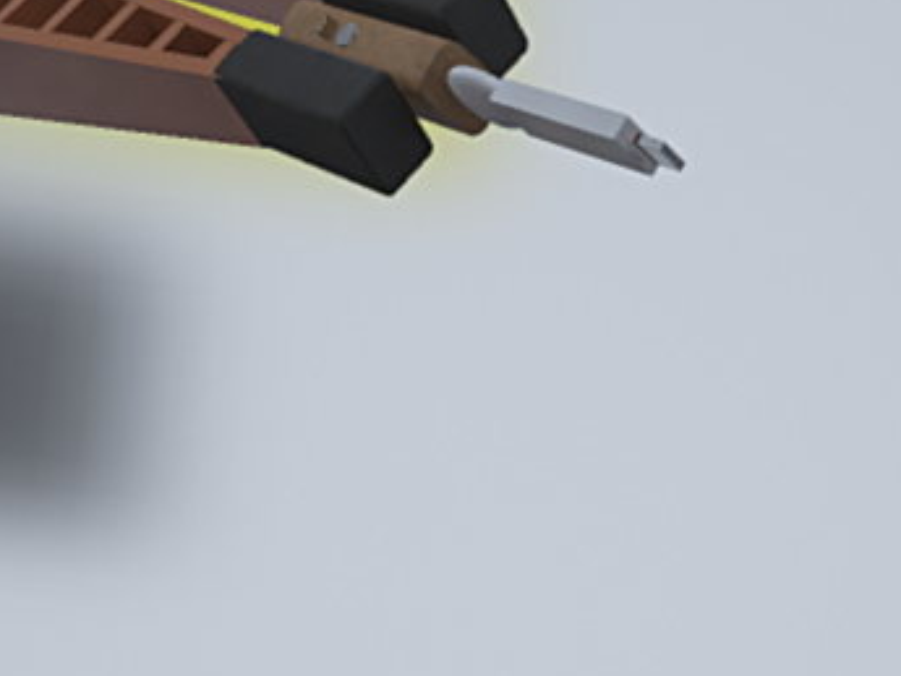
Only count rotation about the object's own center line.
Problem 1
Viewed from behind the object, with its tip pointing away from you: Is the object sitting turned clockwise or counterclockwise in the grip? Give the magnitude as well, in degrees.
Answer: 15° clockwise
